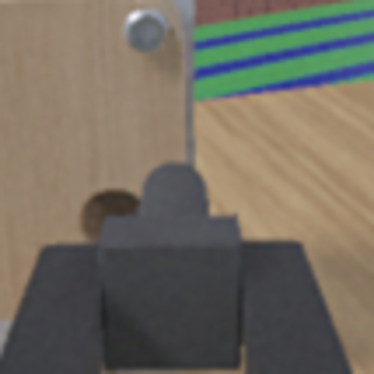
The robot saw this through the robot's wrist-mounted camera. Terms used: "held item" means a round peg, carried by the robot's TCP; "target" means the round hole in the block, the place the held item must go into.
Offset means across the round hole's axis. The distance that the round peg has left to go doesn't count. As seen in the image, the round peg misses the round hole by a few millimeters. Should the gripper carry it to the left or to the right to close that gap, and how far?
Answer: To the left, 9 mm
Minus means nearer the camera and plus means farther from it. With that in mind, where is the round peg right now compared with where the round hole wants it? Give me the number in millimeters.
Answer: -11 mm
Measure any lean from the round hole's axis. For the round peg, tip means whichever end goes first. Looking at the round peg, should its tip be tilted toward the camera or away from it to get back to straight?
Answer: toward
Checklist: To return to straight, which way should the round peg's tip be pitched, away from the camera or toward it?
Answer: The tip should be pitched 10.7° toward the camera.
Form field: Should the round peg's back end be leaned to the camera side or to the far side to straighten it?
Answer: The back end should be leaned 10.7° to the far side.
